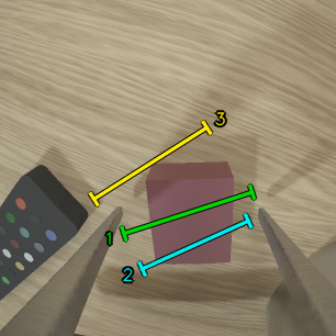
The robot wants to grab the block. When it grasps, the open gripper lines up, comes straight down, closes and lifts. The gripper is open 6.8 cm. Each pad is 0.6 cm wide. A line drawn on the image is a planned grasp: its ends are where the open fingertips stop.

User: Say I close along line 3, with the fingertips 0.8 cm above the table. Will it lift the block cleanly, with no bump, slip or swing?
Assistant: No.
